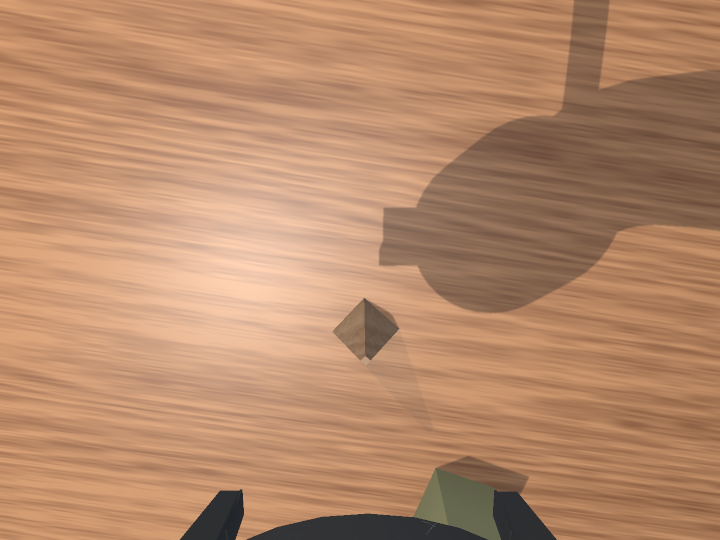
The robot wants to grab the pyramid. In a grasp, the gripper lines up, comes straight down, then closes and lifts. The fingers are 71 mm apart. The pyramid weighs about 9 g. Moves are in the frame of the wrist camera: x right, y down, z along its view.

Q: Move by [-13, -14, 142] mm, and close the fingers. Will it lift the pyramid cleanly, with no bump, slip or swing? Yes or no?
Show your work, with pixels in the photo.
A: Open fingertips: [279, 361] and [404, 361]
Their height above the table: 24 mm
Way in: clear.
The fingers overlap it by 13 mm from their tips.
They meet a corner or a slope.
That's too steep for friction to hold.
Answer: No

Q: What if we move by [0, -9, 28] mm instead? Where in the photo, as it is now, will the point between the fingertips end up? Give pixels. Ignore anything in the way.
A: [366, 437]

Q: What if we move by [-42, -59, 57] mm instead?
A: [261, 286]

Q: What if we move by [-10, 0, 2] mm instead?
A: [334, 499]

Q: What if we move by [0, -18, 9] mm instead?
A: [367, 429]

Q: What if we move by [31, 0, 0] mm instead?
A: [475, 502]

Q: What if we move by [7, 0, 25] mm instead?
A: [387, 467]
